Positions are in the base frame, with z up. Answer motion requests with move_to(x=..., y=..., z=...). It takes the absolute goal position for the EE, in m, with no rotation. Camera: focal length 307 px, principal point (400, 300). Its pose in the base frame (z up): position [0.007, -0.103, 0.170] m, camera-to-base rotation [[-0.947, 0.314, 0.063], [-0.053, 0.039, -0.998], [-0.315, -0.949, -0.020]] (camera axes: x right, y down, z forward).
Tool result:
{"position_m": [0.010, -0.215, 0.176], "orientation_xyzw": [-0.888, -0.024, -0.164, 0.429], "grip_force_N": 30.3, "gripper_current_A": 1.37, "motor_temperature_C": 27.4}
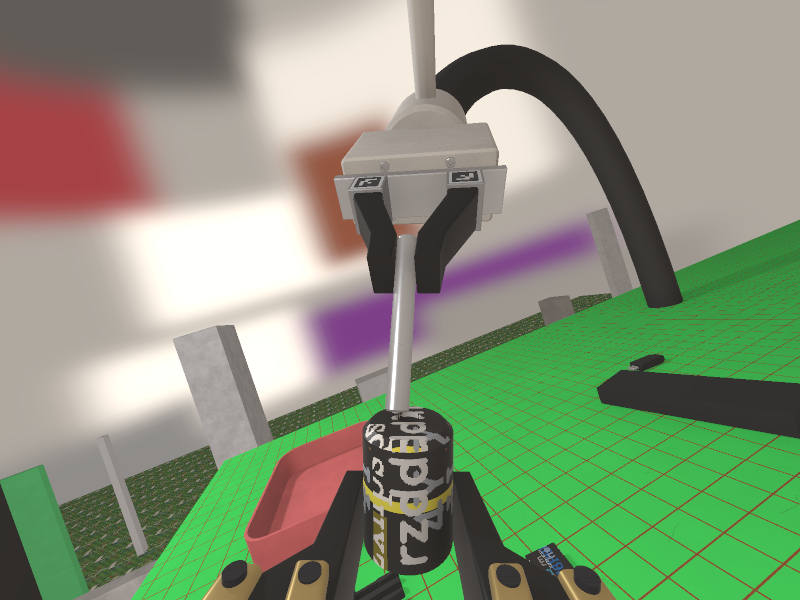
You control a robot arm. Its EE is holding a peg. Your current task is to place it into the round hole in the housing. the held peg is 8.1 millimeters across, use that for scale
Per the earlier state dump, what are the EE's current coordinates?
[0.010, -0.215, 0.176]
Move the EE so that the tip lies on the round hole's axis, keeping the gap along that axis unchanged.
move_to(x=0.006, y=-0.215, z=0.175)
